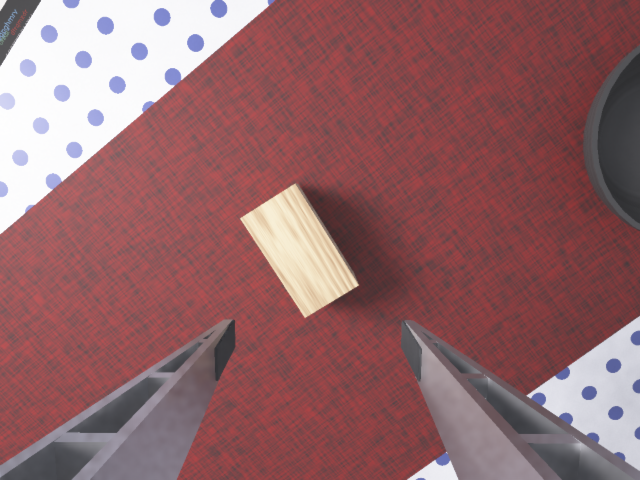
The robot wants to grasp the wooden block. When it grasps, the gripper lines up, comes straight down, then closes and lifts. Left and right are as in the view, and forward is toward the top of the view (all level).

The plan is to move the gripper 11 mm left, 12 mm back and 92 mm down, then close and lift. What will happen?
It slips out as the fingers close.
